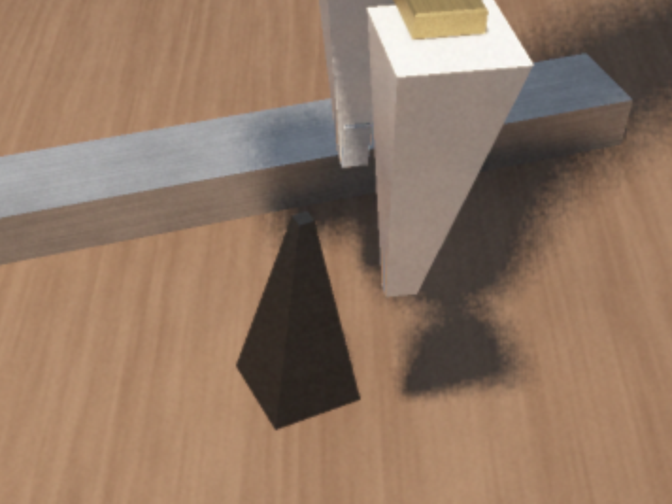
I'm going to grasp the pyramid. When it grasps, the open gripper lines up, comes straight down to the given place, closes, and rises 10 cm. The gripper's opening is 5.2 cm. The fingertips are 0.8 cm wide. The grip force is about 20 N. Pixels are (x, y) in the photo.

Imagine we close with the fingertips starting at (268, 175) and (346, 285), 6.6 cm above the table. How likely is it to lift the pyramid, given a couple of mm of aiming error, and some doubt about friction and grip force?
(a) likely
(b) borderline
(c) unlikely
b
